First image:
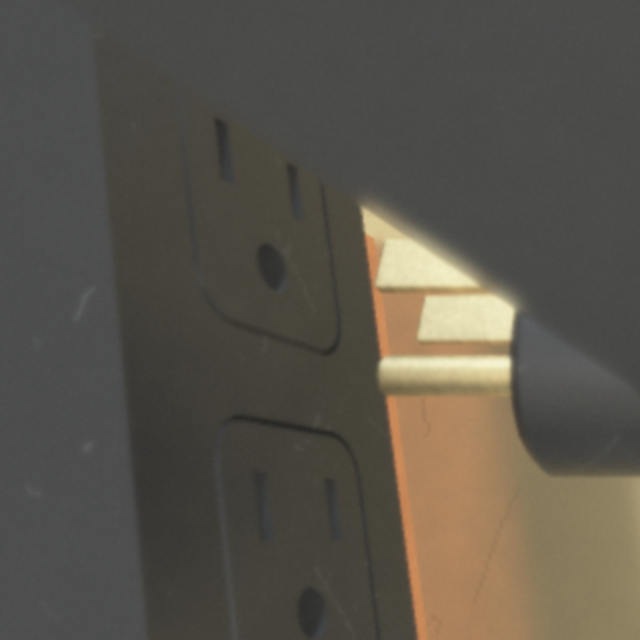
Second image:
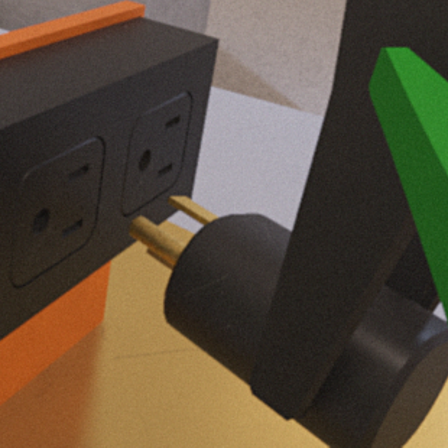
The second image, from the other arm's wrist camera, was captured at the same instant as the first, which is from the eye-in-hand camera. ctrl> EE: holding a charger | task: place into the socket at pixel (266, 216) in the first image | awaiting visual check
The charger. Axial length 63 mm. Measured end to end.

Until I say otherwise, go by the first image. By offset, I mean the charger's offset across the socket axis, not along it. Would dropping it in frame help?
No
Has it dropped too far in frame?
Yes
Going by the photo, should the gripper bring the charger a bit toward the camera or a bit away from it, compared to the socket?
A bit toward the camera, 5.6 mm.
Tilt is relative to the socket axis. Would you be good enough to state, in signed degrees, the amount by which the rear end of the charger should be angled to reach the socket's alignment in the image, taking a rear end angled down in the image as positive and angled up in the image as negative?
-11°
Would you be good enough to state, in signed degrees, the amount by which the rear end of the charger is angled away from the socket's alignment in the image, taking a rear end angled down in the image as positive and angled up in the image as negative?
+11°
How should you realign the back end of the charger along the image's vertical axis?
Tilt it up
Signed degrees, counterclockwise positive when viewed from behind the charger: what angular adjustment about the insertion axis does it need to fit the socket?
+17
